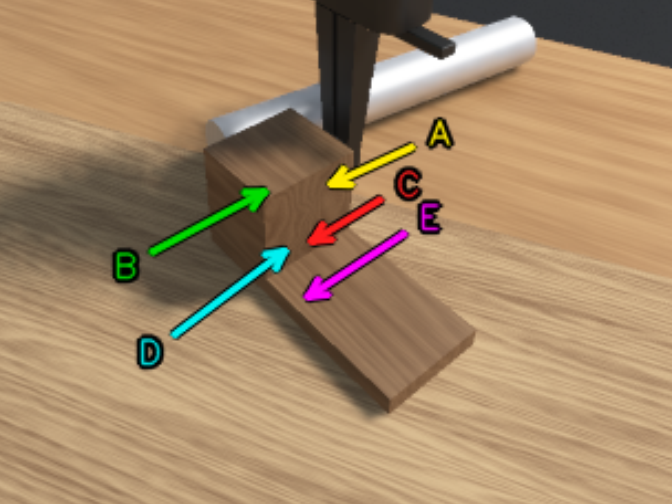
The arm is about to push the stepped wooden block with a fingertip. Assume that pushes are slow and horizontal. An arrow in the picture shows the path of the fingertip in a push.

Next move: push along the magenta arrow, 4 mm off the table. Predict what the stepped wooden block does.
It slides, and turns clockwise by about 45° (seen from above).
